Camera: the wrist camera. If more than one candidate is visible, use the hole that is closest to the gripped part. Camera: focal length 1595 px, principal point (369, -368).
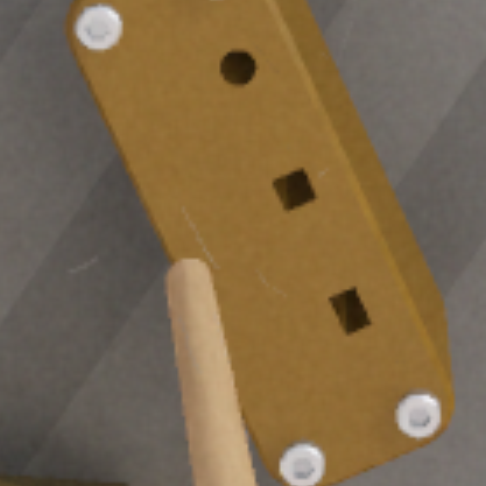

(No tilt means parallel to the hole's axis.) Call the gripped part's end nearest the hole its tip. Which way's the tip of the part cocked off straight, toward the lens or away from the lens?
Away
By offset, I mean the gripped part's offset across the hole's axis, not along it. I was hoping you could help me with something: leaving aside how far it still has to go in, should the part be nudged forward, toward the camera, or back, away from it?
forward
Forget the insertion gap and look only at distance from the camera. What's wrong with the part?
Too far from the camera.
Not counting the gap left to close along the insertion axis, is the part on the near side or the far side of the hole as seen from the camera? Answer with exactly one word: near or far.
far
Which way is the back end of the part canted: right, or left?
It's canted right.
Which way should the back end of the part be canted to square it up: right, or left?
It should be canted left.
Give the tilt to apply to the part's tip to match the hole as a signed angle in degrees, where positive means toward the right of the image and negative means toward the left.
+10°
